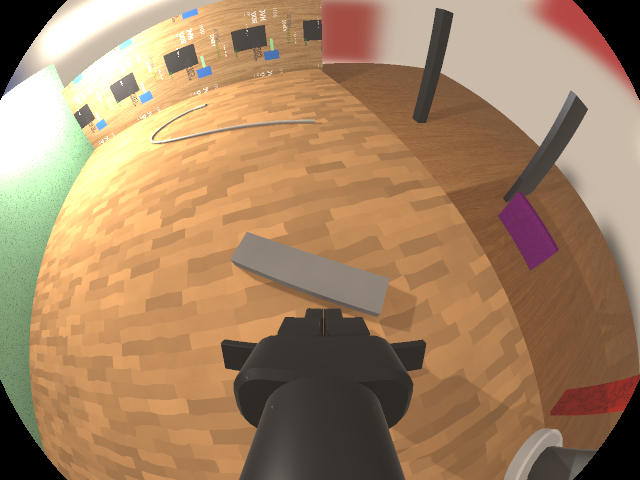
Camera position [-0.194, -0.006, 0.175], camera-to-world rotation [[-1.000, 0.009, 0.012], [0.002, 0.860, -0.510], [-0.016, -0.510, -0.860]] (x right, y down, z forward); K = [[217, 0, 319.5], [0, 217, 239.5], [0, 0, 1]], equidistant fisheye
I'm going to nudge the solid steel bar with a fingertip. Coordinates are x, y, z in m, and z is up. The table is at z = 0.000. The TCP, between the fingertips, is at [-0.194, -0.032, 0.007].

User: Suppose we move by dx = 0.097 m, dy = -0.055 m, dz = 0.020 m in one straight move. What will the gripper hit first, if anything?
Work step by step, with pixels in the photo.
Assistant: Path of the gripper's tip: [323, 322] to [209, 247]
Height above the table: 0.007 m to 0.026 m
Nothing is in the way.
Answer: Nothing

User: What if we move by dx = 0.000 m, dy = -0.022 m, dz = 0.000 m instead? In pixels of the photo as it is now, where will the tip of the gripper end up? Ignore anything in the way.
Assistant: [323, 295]
